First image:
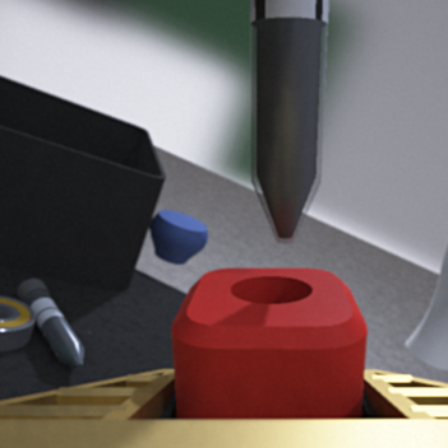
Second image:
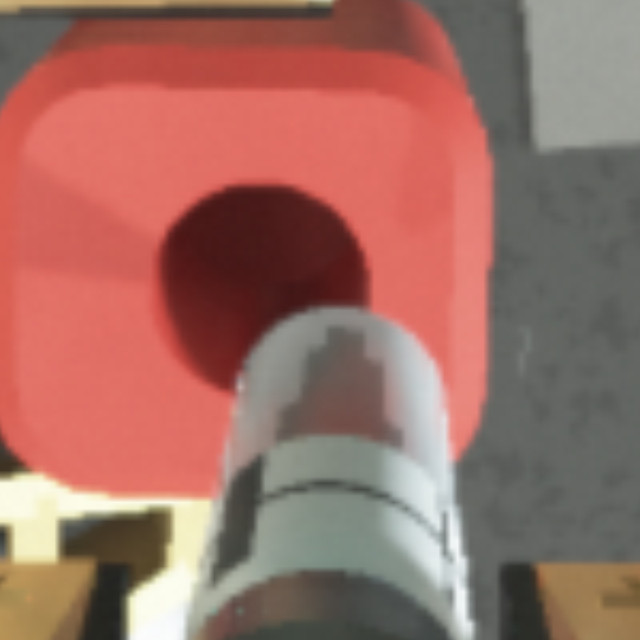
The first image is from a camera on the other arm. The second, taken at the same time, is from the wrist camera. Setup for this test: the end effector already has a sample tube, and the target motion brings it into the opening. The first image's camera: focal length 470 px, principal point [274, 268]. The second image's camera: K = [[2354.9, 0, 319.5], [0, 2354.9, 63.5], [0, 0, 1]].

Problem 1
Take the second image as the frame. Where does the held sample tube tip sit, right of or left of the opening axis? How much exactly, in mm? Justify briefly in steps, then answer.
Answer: Tip at [342, 359], opening at [260, 290]
Gap along the axis ≈ 6.7 mm
Pushed straight in, it lands at [342, 329]
Its miss has a component of 81.9 px right
Scale that way ≈ 16.59 px/mm
Offset = 81.9 / 16.59 = 4.9 mm
Answer: Right, 4.9 mm
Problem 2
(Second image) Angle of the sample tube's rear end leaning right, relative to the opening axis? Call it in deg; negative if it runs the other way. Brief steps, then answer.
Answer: Tip at [342, 359]
30 mm back along its center line: [332, 536]
If it were straight, that would be at [345, 536]
The difference has a component of 13.0 px left
At about 22.28 px/mm, that's 13.0 / 22.28 = 0.6 mm
Its rear end leans asin(0.6 / 30) = 1° that way, so its tip points right
Answer: -1
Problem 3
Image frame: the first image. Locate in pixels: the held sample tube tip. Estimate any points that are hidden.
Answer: [285, 241]
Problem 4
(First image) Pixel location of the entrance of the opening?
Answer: [271, 288]
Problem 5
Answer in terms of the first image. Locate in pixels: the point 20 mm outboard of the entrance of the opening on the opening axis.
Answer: [272, 163]
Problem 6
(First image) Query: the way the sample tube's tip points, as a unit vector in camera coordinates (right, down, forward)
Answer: [-0.01, 0.95, 0.32]
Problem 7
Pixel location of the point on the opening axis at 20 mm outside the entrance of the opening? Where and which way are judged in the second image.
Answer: [248, 381]
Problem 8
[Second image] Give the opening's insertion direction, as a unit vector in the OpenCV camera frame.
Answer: [0.00, -0.14, 0.99]
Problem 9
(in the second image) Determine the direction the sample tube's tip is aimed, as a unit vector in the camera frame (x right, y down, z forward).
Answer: [0.02, -0.14, 0.99]
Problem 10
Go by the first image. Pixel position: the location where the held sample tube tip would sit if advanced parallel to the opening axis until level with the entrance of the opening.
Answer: [284, 279]
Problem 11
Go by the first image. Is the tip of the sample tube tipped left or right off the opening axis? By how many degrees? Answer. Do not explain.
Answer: 0 degrees
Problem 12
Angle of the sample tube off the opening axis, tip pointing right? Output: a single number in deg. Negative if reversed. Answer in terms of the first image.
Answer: 0
